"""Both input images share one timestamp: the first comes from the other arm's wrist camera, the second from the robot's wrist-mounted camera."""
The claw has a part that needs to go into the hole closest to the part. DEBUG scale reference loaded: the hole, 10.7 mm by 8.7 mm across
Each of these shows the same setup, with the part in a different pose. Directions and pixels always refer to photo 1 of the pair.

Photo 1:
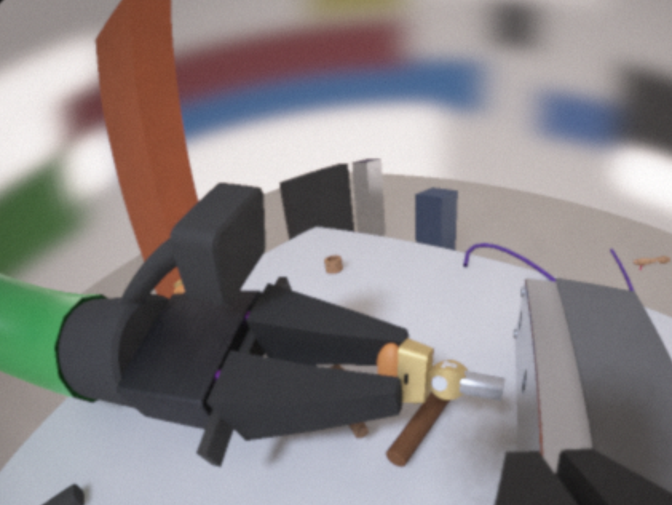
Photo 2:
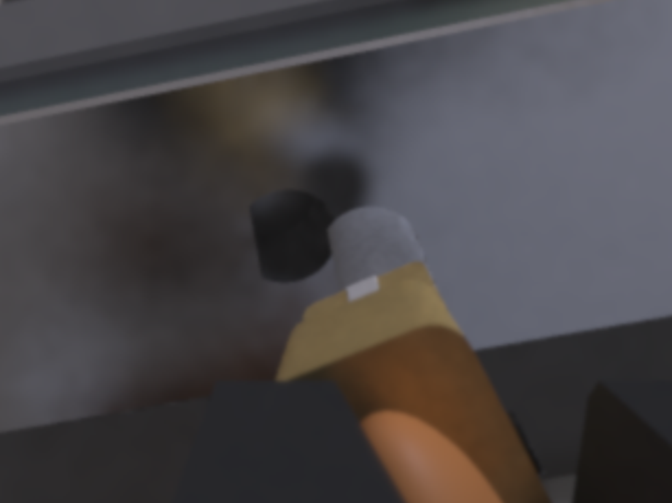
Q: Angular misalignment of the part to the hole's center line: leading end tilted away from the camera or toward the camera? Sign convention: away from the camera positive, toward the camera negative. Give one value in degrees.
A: -5
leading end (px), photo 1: (503, 389)
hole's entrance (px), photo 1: (524, 381)

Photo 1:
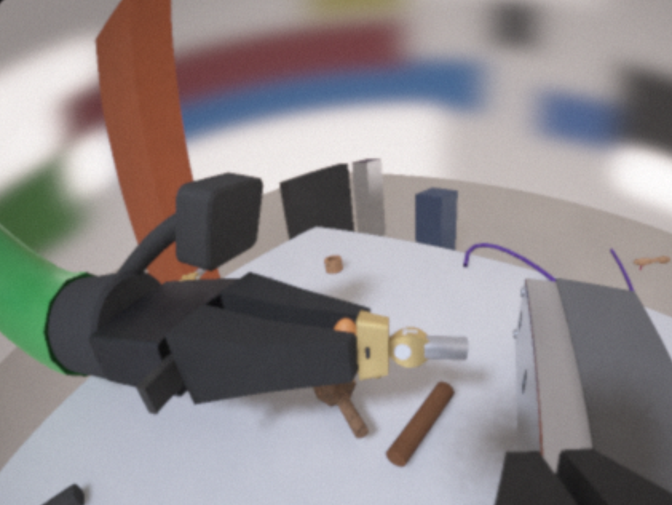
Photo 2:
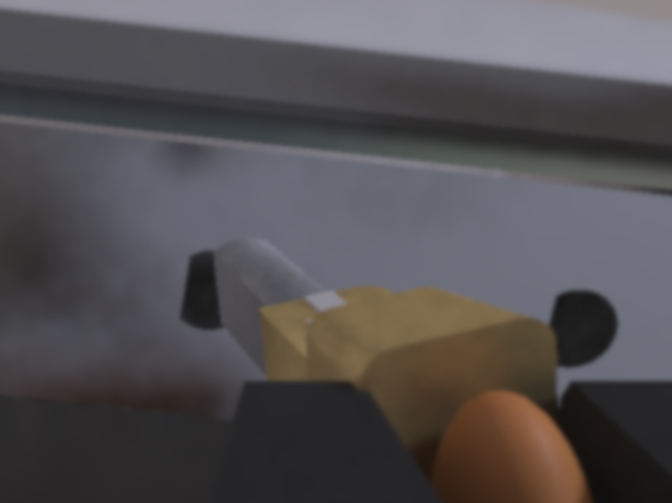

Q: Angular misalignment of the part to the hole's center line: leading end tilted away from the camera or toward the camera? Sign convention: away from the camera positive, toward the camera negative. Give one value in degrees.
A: 10
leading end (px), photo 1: (466, 348)
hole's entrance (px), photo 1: (524, 381)

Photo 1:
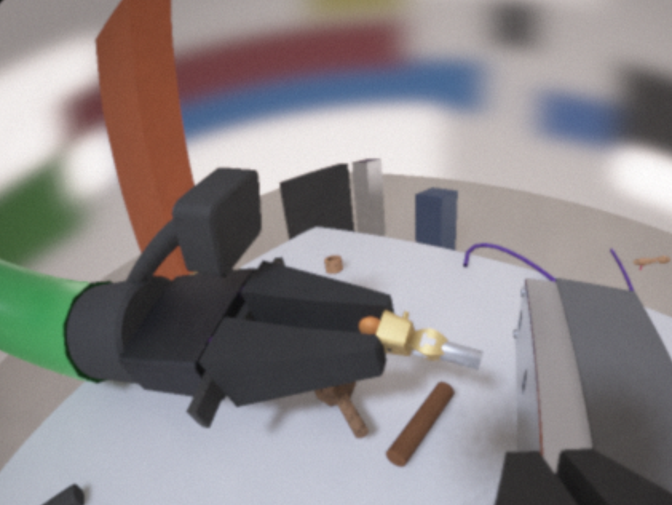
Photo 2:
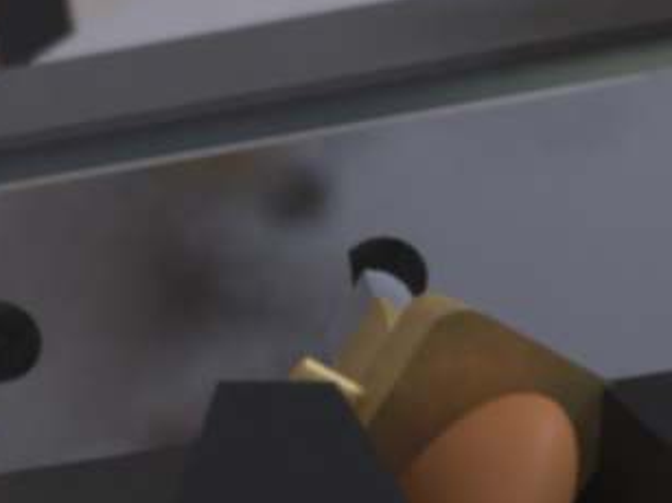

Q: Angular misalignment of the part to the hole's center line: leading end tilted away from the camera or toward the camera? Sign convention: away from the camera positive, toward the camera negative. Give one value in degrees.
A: 0
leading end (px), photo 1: (481, 359)
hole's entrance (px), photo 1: (524, 381)
